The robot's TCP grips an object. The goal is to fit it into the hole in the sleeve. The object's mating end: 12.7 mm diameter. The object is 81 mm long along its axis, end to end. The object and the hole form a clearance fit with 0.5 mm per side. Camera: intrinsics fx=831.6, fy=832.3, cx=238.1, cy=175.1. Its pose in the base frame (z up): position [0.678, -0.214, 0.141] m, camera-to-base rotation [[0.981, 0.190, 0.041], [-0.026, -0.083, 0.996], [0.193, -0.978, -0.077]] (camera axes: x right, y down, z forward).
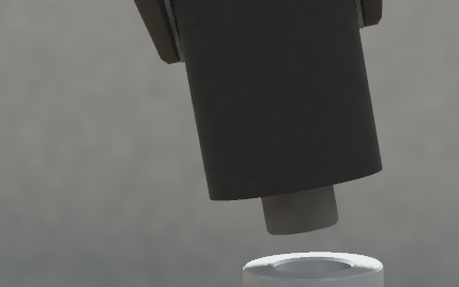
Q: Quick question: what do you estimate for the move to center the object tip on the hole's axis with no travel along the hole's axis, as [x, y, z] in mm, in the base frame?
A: [1.3, -0.8, 0.3]

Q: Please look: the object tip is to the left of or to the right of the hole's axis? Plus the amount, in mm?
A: left, 1 mm

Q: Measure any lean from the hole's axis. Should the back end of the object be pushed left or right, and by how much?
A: Right, 8°

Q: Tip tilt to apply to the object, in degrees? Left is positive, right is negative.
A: +8°

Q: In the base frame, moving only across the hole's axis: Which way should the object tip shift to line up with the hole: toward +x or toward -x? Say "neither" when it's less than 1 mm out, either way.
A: +x

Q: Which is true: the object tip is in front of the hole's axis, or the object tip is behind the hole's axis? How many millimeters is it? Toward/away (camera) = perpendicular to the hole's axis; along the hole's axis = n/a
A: behind, 1 mm
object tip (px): (303, 227)
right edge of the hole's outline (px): (351, 263)
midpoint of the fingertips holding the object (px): (270, 39)
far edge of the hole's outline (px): (311, 257)
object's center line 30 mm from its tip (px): (273, 57)
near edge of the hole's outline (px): (312, 272)
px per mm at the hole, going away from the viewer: 1.1
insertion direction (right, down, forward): [0.04, 1.00, 0.08]

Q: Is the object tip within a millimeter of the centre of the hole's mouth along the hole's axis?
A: no
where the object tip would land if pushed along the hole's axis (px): (304, 263)
